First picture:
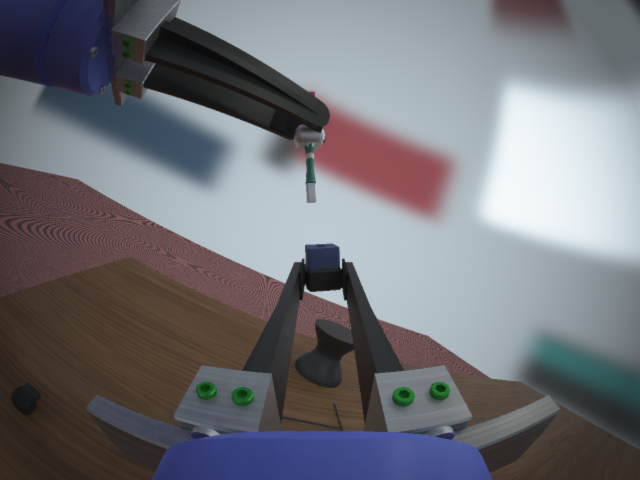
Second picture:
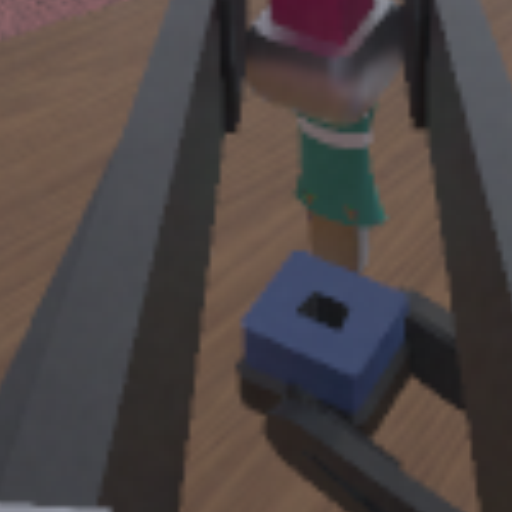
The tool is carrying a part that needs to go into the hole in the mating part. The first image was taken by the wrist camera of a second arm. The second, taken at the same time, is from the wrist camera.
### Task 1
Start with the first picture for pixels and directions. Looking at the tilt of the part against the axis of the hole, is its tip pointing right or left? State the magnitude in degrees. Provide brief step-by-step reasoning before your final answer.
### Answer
Tip at (311,202)
30 mm back along its center line: (309,149)
If it were straight, that would be at (310,148)
The difference has a component of 0.6 px left
At about 1.8 px/mm, that's 0.6 / 1.8 = 0.3 mm
Its rear end leans asin(0.3 / 30) = 1° that way, so its tip points right
Answer: 1° right
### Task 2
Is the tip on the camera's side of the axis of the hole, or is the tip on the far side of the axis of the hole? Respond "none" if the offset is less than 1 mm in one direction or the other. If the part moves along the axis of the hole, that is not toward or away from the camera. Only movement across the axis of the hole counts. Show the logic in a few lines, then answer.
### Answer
The first picture: tip at (311,202), hole at (321,246)
The second picture: tip at (343,253), hole at (324,310)
Let g be the gap along the axis, d the offset away from the first picture's camera, and s the offset to the right in the first picture
s ≈ -4.8 mm
In the first picture it looks 23.8 mm out along the axis: 0.99 g + 0.12 d = 23.8
In the second picture it looks 2.7 mm across the axis (right is positive): -0.8 d + 0.61 s = 2.7
Solving: g = 24.9 mm, d = -7.0 mm
Answer: camera's side
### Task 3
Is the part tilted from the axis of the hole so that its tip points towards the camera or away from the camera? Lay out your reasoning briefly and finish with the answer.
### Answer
Tip at (311,202)
30 mm back along its center line: (309,149)
If it were straight, that would be at (310,148)
The difference has a component of 0.9 px away from the camera
At about 0.46 px/mm, that's 0.9 / 0.46 = 2.0 mm
Its rear end leans asin(2.0 / 30) = 4° that way, so its tip points towards the camera
Answer: towards
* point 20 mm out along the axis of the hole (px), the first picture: (320,211)
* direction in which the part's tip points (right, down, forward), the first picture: [0.04, 1.00, 0.04]
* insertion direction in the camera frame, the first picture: [0.03, 0.99, 0.10]
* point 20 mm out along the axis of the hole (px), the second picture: (323,230)
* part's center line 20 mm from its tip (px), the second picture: (335,153)
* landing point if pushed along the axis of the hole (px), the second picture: (343,353)
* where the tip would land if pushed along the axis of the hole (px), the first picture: (312,247)
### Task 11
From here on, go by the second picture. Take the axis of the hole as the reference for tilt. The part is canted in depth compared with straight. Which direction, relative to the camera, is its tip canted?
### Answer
Toward the camera
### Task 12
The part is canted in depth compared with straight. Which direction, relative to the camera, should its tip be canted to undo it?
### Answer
Away from the camera
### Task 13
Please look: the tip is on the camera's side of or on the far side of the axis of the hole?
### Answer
camera's side
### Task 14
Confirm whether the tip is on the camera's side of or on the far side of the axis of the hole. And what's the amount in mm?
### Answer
8.0 mm to the camera's side
